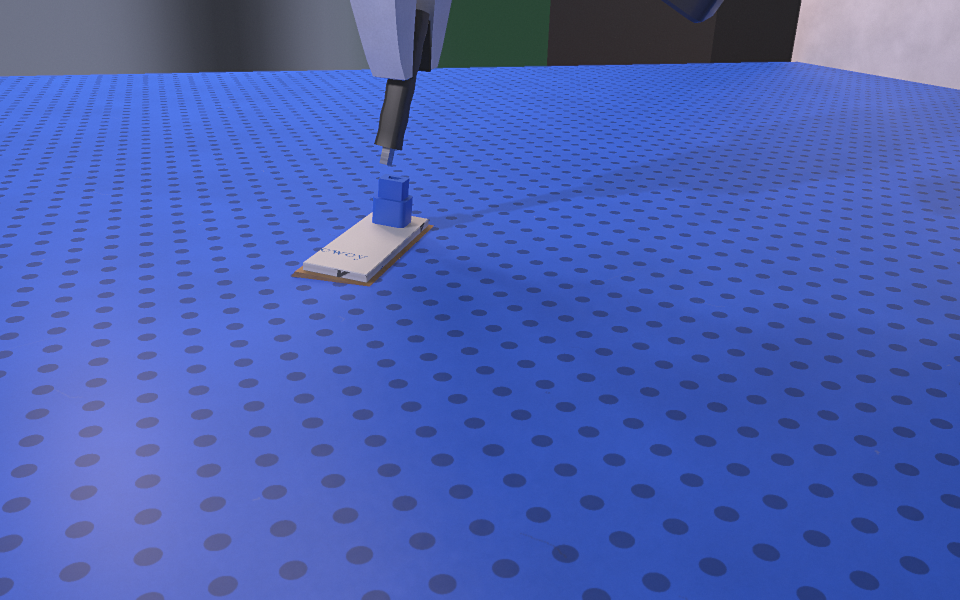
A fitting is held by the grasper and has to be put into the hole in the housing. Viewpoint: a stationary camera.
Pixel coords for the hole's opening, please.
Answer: (394, 178)

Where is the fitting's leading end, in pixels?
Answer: (384, 164)

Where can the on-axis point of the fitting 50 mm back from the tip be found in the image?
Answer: (409, 45)

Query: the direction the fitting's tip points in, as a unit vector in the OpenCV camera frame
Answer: [-0.23, 0.95, 0.19]

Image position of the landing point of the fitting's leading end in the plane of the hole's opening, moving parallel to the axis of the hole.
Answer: (383, 177)

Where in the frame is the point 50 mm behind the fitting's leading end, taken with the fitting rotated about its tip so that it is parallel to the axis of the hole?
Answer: (390, 43)

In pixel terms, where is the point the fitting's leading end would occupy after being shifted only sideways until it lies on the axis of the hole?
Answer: (395, 164)

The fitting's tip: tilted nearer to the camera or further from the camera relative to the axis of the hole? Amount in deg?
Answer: nearer, 12 deg

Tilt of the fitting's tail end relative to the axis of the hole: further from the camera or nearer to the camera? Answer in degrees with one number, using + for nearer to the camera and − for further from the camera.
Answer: -12

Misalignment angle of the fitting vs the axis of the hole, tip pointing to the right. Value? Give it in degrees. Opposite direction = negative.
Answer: -9

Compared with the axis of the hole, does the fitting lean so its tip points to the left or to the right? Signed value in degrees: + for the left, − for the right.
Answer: 9

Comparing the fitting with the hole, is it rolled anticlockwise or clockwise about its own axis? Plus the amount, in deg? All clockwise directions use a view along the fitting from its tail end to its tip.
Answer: Unclear from this view: somewhere between 19 deg clockwise and 18 deg anticlockwise. I'd look again from closer, or from another side.
